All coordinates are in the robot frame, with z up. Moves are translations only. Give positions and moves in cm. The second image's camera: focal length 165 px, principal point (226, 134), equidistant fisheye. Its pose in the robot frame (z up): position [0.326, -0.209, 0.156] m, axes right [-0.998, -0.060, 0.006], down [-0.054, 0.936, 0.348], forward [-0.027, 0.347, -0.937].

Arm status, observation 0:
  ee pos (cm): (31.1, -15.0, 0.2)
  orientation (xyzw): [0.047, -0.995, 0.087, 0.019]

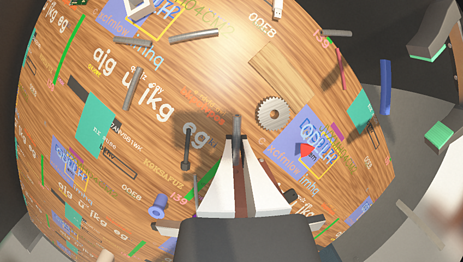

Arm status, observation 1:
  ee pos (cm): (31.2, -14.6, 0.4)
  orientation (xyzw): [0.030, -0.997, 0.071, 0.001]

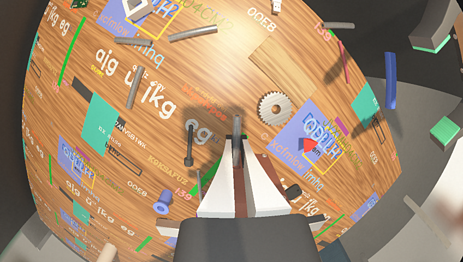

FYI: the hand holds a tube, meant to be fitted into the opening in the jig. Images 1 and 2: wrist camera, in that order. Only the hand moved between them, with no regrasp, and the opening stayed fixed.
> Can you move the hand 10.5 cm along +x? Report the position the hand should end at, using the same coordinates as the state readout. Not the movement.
(41.7, -14.6, 0.4)
